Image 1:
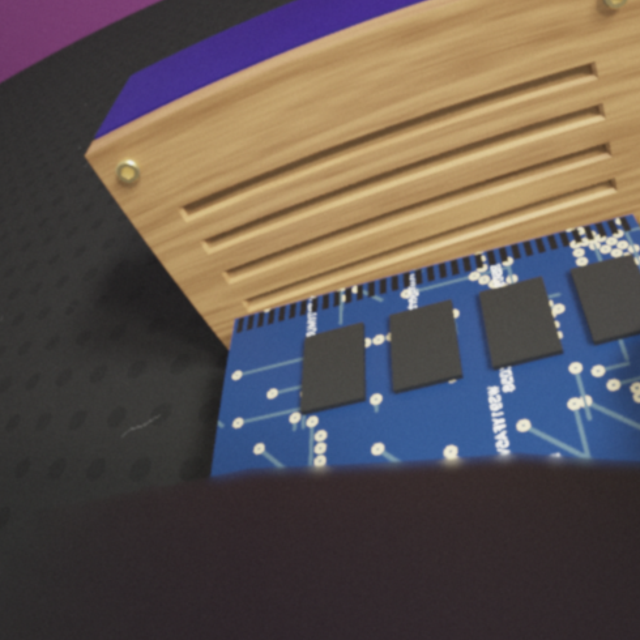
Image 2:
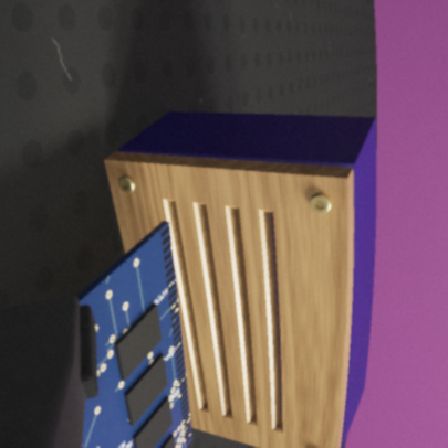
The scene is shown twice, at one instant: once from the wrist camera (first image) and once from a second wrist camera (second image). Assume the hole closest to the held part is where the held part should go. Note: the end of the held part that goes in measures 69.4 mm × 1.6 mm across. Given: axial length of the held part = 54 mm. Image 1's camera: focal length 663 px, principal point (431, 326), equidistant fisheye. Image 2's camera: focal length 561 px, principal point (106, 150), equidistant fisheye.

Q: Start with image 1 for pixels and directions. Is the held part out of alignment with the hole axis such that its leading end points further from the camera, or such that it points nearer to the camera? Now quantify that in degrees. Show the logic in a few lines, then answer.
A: Leading end at (426, 269)
30 mm back along its center line: (443, 419)
If it were straight, that would be at (455, 416)
The difference has a component of 1.6 px further from the camera
At about 4.44 px/mm, that's 1.6 / 4.44 = 0.4 mm
Its tail end leans asin(0.4 / 30) = 1° that way, so its leading end points nearer to the camera
Answer: Nearer, 1°

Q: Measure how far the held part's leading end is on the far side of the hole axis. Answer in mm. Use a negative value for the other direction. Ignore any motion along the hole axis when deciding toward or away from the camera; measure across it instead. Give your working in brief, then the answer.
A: Image 1: leading end at (426, 269), hole at (424, 245)
Image 2: leading end at (180, 346), hole at (189, 321)
Let g be the gap along the axis, d the offset away from image 1's camera, and s the offset to the right in image 1
s ≈ -0.4 mm
In image 1 it looks 3.9 mm out along the axis: 0.63 g + 0.78 d = 3.9
In image 2 it looks 1.9 mm across the axis (right is positive): -0.91 d + 0.42 s = 1.9
Solving: g = 9.0 mm, d = -2.3 mm
Answer: -2.3

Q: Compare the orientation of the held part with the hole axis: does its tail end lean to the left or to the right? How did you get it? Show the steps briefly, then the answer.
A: Leading end at (426, 269)
30 mm back along its center line: (443, 419)
If it were straight, that would be at (455, 416)
The difference has a component of 12.2 px to the left
At about 7.57 px/mm, that's 12.2 / 7.57 = 1.6 mm
Its tail end leans asin(1.6 / 30) = 3° that way, so its leading end points to the right
Answer: Left

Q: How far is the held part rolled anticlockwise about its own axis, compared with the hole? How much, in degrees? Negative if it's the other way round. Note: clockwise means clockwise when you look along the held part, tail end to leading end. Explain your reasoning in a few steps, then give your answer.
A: Across its leading end, its midline runs from (243, 319) to (625, 218)
Matched to the hole, that would run from (246, 322) to (624, 214)
So it's rolled about 1° clockwise
Answer: -1
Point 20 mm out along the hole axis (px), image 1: (440, 325)
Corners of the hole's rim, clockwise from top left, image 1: (249, 300), (607, 182), (608, 191), (254, 307)
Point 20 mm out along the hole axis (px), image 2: (149, 373)
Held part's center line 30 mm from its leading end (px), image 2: (109, 429)
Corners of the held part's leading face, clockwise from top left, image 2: (164, 225), (170, 226), (192, 435), (187, 433)
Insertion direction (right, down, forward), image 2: [0.56, -0.41, 0.72]
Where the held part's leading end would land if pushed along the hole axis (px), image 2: (198, 323)
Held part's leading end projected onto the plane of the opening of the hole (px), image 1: (420, 235)
